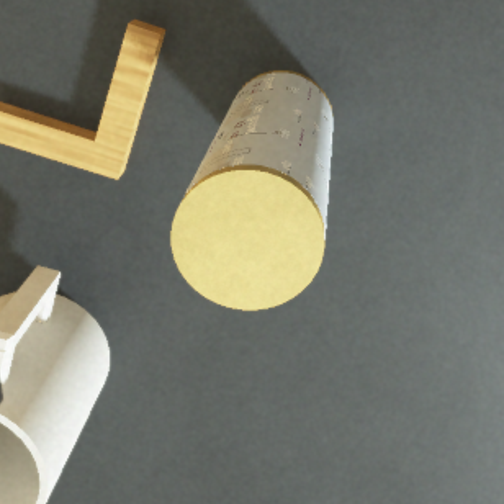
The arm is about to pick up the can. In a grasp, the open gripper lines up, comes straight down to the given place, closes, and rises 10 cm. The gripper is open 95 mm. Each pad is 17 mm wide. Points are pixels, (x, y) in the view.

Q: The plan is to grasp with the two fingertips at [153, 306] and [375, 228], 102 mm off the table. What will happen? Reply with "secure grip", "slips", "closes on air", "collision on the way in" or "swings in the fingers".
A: slips
